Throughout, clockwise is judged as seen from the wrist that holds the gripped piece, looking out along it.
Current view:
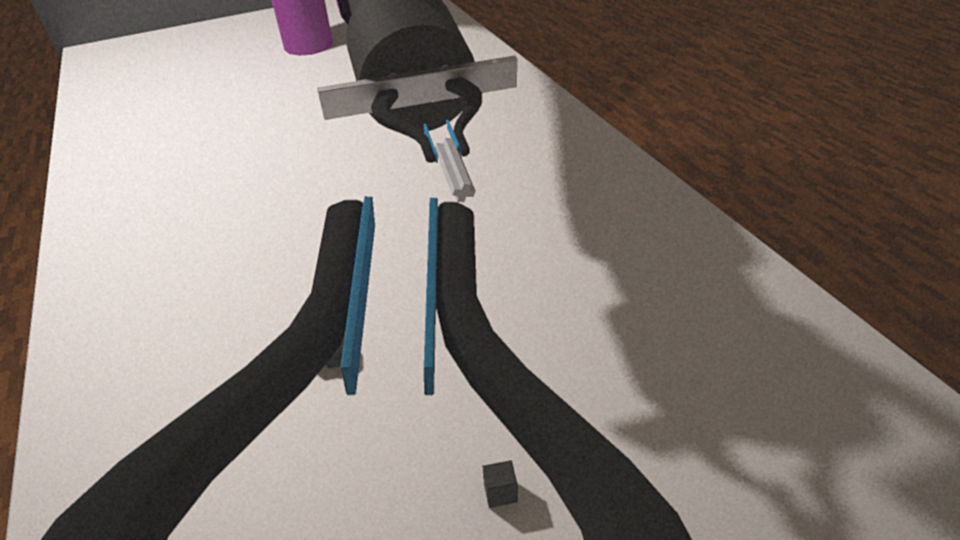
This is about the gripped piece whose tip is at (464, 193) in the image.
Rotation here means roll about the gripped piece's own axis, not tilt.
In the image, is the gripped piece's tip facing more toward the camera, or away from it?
toward
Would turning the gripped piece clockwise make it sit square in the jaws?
yes
